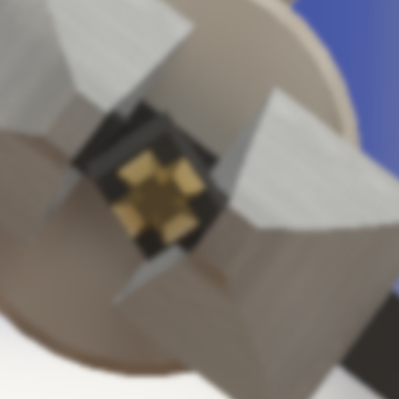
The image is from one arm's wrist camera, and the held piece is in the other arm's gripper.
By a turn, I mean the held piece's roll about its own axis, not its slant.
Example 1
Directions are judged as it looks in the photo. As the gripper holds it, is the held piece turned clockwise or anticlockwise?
clockwise

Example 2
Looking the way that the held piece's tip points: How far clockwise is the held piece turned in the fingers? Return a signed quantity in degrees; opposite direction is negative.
-19

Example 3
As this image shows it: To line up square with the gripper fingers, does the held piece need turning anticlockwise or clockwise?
anticlockwise
